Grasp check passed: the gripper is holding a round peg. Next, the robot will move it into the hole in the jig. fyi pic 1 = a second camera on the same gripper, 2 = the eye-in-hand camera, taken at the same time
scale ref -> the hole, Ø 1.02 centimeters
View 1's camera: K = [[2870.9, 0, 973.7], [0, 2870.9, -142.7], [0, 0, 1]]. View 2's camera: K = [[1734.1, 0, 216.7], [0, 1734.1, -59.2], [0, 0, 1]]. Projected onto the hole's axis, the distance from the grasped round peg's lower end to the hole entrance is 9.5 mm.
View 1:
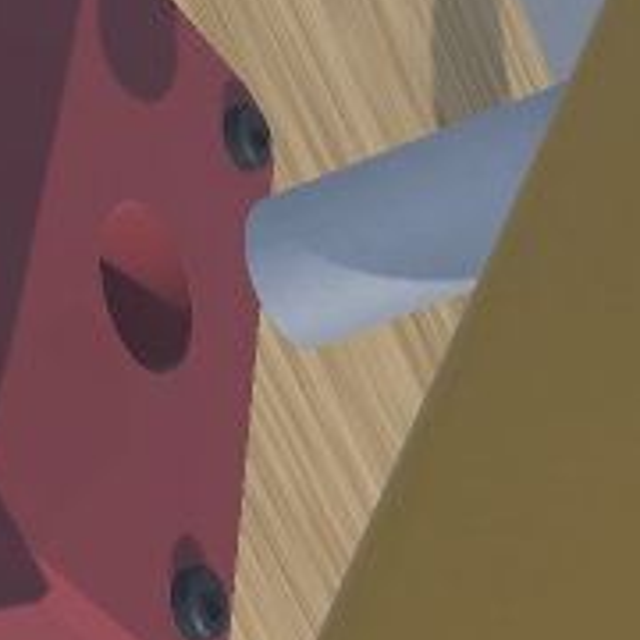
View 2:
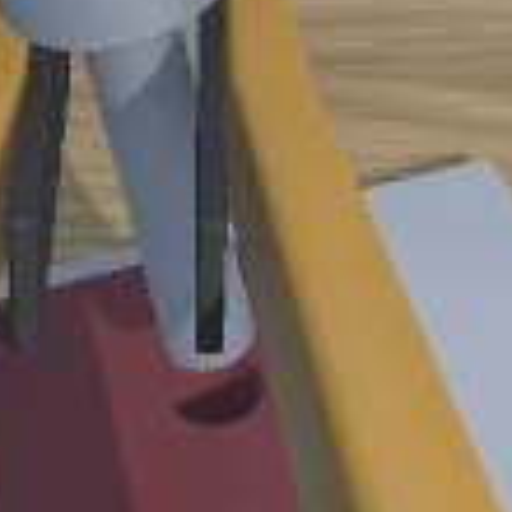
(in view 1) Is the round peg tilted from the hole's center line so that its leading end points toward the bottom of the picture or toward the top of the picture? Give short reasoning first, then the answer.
Leading end at [290, 273]
10 mm back along its center line: [445, 213]
If it were straight, that would be at [454, 228]
The difference has a component of 16.5 px toward the top of the picture
At about 18.08 px/mm, that's 16.5 / 18.08 = 0.9 mm
Its rear end leans asin(0.9 / 10) = 5° that way, so its leading end points toward the bottom of the picture
So: down

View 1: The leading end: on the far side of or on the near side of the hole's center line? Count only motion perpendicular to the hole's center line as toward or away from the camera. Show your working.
View 1: leading end at [290, 273], hole at [146, 287]
View 2: leading end at [209, 336], hole at [215, 388]
Let g be the gap along the axis, d the offset away from view 1's camera, and s the offset downward in view 1
s ≈ 1.4 mm
In view 1 it looks 7.6 mm out along the axis: 0.89 g + 0.45 d = 7.6
In view 2 it looks -0.1 mm across the axis (right is positive): 0.63 d + 0.78 s = -0.1
Solving: g = 9.5 mm, d = -1.9 mm
So: near side

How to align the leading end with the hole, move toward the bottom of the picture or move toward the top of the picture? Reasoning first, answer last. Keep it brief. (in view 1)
Leading end at [290, 273], hole at [146, 287]
Gap along the axis ≈ 9.5 mm
Pushed straight in, it lands at [138, 314]
Its miss has a component of 24.3 px toward the bottom of the picture
Scale that way ≈ 17.6 px/mm
Offset = 24.3 / 17.6 = 1.4 mm
So: up

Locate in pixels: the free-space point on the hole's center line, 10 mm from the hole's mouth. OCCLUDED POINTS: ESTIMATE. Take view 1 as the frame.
[305, 243]

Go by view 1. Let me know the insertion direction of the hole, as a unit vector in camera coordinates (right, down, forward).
[-0.95, 0.27, 0.16]

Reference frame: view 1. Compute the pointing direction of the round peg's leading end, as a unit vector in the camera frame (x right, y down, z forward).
[-0.91, 0.36, 0.22]

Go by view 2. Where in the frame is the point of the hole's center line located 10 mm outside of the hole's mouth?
[208, 316]

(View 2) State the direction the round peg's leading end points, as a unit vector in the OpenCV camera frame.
[0.18, 0.83, 0.52]

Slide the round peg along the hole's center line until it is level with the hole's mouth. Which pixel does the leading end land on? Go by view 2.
[216, 404]

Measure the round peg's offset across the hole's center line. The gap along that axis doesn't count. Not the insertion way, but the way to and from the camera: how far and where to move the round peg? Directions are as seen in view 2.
2.3 mm farther from the camera

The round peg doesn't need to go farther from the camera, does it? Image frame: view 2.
Yes, it does.

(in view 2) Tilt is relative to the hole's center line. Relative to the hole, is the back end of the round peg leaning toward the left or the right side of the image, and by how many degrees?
Toward the left side, 6 degrees
